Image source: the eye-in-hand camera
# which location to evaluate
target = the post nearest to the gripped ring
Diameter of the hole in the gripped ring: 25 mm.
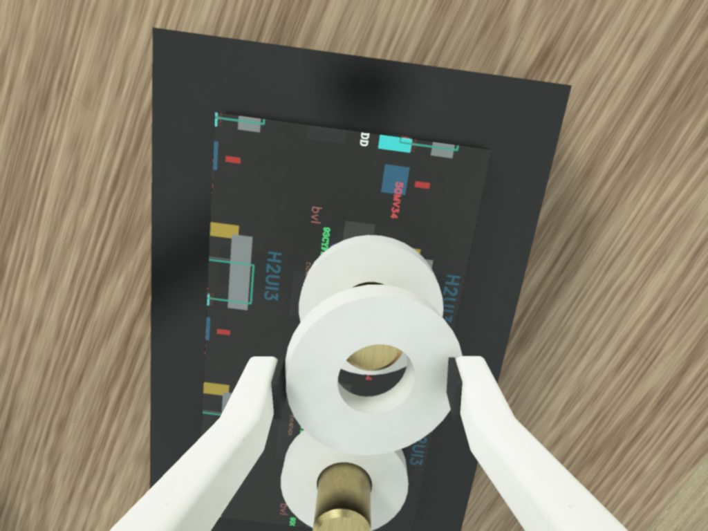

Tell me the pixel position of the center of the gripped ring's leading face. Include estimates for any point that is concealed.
[370, 364]
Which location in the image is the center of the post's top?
[371, 344]
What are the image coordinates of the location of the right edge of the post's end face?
[399, 343]
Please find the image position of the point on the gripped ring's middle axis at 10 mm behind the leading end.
[376, 379]
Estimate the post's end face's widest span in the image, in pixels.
56 px
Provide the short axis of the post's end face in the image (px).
50 px
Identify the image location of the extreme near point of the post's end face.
[371, 318]
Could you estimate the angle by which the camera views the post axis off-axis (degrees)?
27°
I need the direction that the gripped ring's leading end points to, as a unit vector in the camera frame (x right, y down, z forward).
[-0.15, -0.31, 0.94]
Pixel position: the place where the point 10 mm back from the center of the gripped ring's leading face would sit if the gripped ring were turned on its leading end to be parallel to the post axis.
[371, 379]
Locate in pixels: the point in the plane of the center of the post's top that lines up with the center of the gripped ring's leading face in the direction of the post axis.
[370, 354]
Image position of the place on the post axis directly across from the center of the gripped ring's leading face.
[372, 353]
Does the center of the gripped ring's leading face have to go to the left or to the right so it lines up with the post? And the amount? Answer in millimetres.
Right, 0.4 mm
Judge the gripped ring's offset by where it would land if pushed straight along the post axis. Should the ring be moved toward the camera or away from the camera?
toward the camera
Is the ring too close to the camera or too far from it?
Too far
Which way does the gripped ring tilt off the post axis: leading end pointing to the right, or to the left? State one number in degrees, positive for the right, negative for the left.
-10
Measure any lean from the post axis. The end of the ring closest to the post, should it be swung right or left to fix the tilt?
It should be swung right.
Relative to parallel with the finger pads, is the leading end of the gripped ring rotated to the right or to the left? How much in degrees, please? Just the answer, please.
Left, 10°
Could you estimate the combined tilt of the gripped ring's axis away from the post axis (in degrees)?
10°
